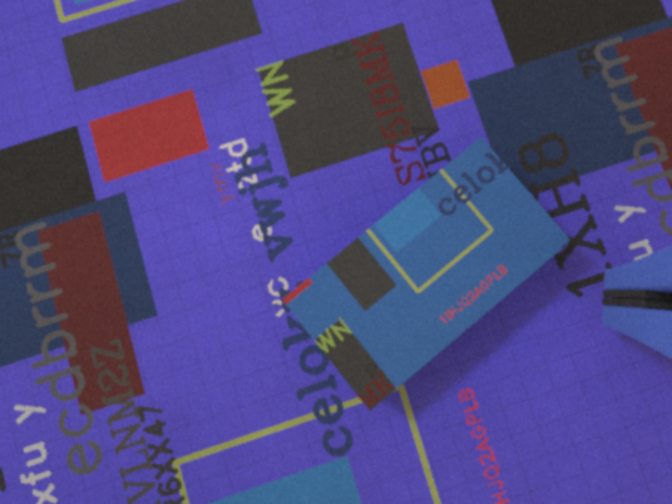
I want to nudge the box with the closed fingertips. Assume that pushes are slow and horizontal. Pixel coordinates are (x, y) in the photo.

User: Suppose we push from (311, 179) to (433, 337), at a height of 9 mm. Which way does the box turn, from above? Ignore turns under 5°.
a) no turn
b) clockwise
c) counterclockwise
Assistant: c
